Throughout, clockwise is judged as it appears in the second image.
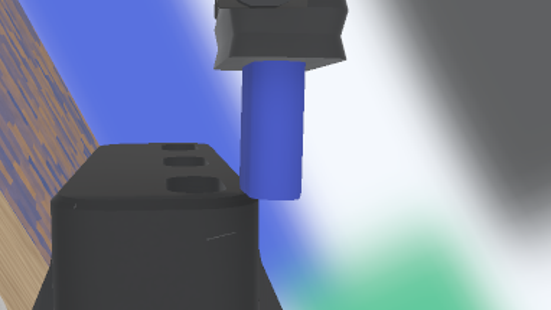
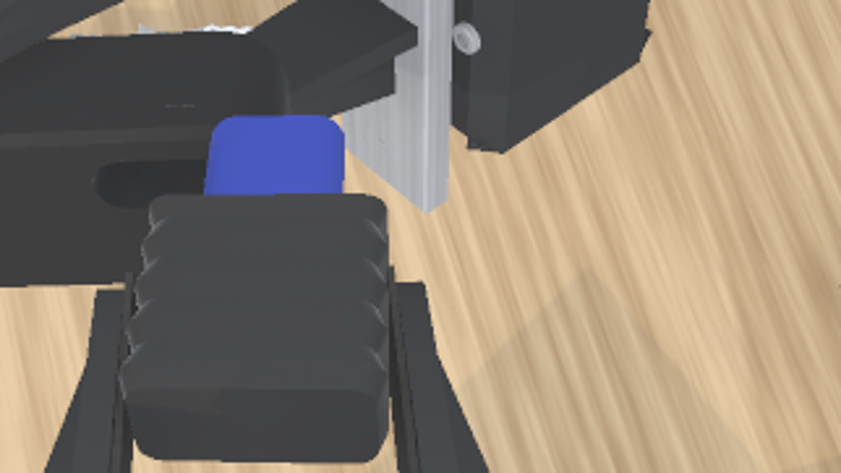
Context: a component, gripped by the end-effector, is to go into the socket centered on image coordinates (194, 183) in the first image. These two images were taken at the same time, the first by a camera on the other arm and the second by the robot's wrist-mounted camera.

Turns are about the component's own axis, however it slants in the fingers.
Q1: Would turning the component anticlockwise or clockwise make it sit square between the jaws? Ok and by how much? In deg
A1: 4° clockwise

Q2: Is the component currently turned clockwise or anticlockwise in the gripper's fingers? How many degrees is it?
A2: 4° anticlockwise

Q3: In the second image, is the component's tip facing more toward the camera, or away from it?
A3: away
